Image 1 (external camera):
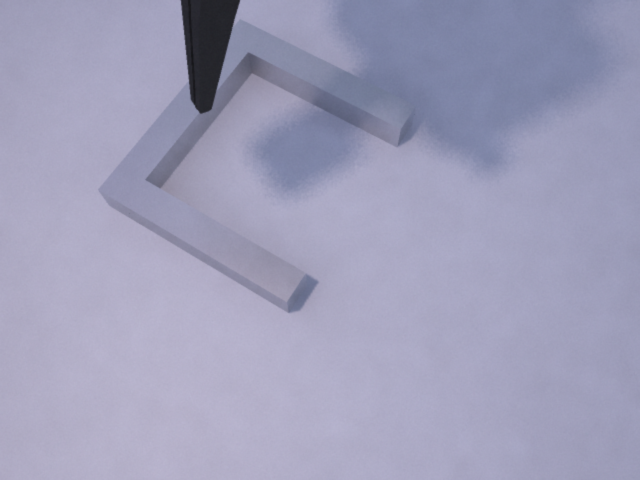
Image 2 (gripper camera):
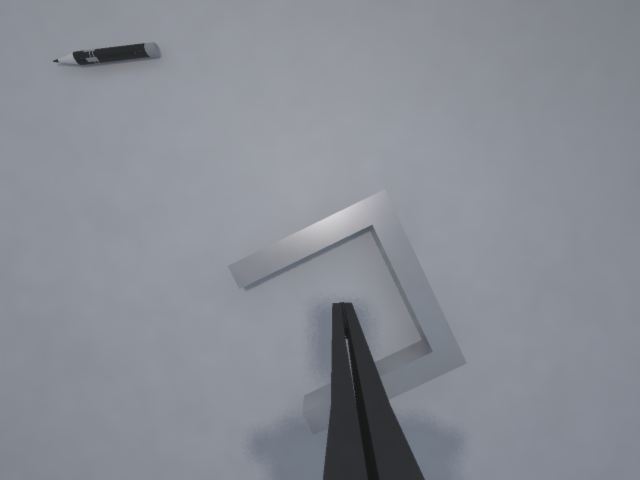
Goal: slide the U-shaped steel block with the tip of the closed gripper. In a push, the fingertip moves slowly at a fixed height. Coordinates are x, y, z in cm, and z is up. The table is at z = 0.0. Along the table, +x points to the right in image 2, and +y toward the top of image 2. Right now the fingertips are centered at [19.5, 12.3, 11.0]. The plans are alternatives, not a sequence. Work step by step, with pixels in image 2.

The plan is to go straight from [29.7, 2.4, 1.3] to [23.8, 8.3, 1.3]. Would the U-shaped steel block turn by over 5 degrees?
Center of mass: [365, 301]
Path: [448, 384] to [382, 318]
Looking along the push, its line passes 0.1 cm right of the center of mass.
That leaves almost no lever to turn it.
Answer: No

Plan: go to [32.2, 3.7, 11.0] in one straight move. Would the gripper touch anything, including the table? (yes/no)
Path of the gripper's tip: [341, 306] to [589, 473]
Height above the table: 11.0 cm to 11.0 cm
Nothing is in the way.
Answer: no

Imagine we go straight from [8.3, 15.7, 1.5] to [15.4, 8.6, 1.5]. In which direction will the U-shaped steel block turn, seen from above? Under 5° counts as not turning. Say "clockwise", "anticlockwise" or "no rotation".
Center of mass: [365, 301]
Path: [201, 233] to [285, 316]
Looking along the push, its line passes 5.7 cm right of the center of mass.
Pushing on the right turns it counterclockwise.
Answer: anticlockwise

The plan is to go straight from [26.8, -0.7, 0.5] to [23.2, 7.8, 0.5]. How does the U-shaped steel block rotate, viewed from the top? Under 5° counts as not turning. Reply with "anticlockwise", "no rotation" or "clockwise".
Center of mass: [365, 301]
Path: [411, 412] to [373, 321]
Looking along the push, its line passes 0.1 cm right of the center of mass.
That leaves almost no lever to turn it.
Answer: no rotation

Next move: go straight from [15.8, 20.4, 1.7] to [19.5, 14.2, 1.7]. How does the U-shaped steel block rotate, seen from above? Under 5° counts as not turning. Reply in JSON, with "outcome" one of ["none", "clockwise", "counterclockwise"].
Center of mass: [365, 301]
Path: [289, 177] to [333, 252]
Looking along the push, its line passes 0.2 cm right of the center of mass.
That leaves almost no lever to turn it.
Answer: {"outcome": "none"}
